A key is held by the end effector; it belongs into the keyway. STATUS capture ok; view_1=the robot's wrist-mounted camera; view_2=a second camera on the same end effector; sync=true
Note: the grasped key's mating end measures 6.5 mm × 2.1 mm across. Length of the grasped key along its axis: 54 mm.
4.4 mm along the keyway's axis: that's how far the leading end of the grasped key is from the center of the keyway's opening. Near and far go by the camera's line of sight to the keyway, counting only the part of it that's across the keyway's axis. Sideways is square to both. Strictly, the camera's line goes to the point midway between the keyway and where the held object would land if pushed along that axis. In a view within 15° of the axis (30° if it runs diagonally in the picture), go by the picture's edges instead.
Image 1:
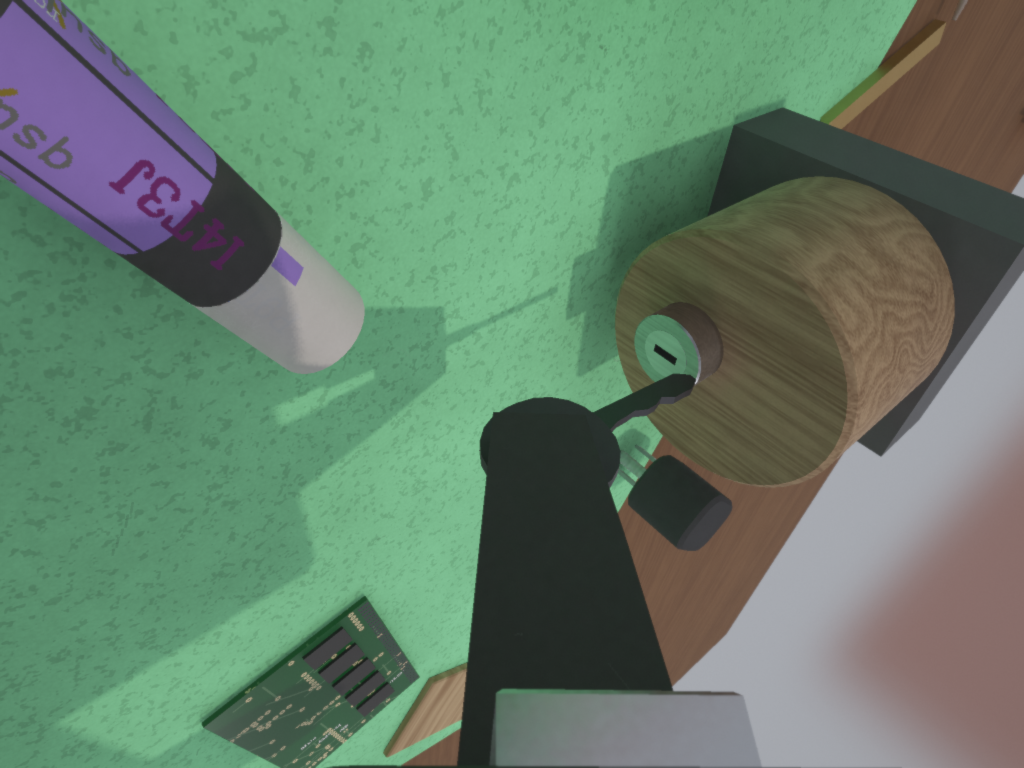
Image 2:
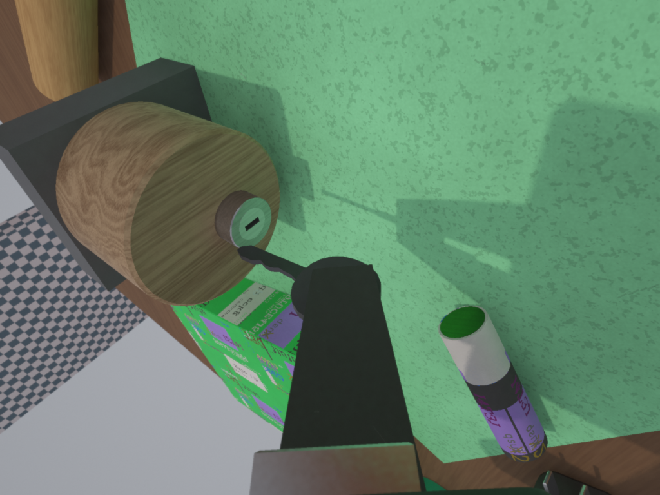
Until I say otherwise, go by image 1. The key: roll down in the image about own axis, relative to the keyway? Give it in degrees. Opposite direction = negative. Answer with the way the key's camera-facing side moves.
0

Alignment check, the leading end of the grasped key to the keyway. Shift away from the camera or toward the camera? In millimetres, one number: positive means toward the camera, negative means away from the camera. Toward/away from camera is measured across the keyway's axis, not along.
-7.5

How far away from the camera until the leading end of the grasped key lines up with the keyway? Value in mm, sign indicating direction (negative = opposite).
7.5

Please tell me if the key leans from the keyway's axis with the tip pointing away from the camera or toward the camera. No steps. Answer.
toward

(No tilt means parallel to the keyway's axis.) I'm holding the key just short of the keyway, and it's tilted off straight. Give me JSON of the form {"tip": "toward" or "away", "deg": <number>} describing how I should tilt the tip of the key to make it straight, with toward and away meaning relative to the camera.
{"tip": "away", "deg": 3}

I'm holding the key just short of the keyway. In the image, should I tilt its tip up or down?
Up

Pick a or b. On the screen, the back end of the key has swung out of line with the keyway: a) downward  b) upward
b
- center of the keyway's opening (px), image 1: x=665, y=354
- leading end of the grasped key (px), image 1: x=692, y=380
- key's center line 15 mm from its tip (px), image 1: x=643, y=404
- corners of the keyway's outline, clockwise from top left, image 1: x=655, y=343, x=677, y=358, x=675, y=365, x=653, y=350
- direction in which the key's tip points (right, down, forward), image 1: [0.83, -0.35, 0.44]
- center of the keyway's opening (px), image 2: x=252, y=223
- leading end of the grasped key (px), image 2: x=239, y=250
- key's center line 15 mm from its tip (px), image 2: x=272, y=264
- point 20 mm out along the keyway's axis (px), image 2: x=291, y=243
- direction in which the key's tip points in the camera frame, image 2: [-0.84, -0.31, 0.45]
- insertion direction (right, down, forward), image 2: [-0.78, -0.37, 0.51]
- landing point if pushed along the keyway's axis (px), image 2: x=231, y=245
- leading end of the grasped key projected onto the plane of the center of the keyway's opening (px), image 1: x=704, y=372

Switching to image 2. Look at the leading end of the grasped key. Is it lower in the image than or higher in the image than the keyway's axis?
lower

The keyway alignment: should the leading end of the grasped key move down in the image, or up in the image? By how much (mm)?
10.6 mm up
